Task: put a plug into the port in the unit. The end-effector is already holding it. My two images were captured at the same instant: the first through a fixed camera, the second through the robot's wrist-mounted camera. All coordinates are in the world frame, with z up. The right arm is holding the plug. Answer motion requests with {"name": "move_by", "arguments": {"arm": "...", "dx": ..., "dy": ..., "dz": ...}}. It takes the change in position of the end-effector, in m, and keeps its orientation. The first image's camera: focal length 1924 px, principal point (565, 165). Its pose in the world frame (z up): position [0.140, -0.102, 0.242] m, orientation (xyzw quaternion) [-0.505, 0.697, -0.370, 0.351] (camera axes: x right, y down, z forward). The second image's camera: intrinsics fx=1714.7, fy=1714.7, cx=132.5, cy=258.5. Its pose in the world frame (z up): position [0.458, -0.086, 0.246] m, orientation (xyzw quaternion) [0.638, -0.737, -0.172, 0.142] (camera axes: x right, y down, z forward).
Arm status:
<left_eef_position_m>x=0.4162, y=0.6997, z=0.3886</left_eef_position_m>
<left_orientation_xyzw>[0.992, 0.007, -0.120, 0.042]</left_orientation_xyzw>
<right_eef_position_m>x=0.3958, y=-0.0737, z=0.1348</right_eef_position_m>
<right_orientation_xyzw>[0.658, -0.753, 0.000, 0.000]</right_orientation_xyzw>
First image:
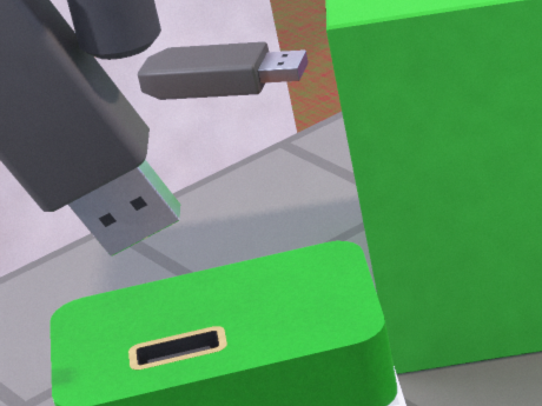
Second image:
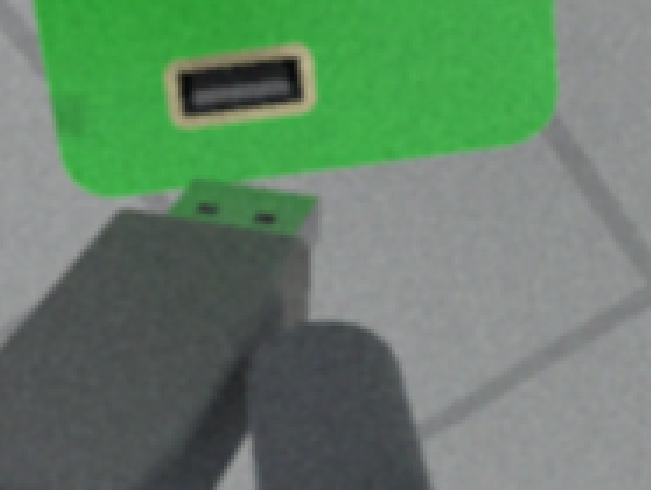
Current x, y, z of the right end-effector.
x=0.3958, y=-0.0737, z=0.1348

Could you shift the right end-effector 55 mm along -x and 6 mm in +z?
{"name": "move_by", "arguments": {"arm": "right", "dx": -0.0550, "dy": 0.0000, "dz": 0.0060}}

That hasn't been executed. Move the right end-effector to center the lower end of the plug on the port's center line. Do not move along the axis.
{"name": "move_by", "arguments": {"arm": "right", "dx": 0.0032, "dy": 0.0000, "dz": 0.0000}}
